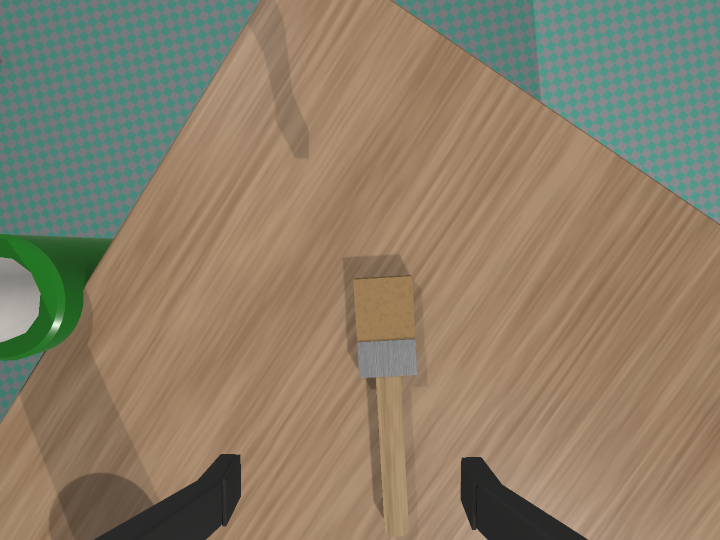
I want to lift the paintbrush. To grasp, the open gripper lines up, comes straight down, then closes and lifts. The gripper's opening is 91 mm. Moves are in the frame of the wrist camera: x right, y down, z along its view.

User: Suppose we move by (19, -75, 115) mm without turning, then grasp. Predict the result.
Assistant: It's held firmly, and lifts cleanly.

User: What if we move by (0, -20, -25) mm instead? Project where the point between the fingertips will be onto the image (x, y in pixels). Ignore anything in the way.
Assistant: (348, 458)

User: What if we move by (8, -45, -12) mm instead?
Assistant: (370, 375)

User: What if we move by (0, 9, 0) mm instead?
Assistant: (350, 497)

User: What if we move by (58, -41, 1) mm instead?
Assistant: (490, 376)

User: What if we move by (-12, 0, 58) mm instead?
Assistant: (332, 419)

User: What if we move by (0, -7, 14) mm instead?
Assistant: (350, 445)

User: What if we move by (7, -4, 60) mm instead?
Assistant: (364, 411)

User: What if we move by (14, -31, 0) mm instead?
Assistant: (384, 402)
